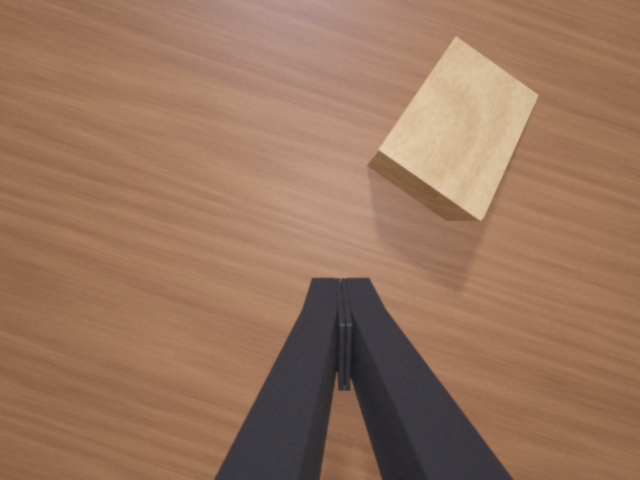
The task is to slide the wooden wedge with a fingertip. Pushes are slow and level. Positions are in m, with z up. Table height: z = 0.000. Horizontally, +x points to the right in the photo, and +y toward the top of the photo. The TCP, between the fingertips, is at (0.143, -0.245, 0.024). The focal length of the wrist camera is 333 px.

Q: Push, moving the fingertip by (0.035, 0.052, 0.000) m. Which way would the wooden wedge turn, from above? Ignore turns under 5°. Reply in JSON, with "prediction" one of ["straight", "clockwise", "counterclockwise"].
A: {"prediction": "straight"}
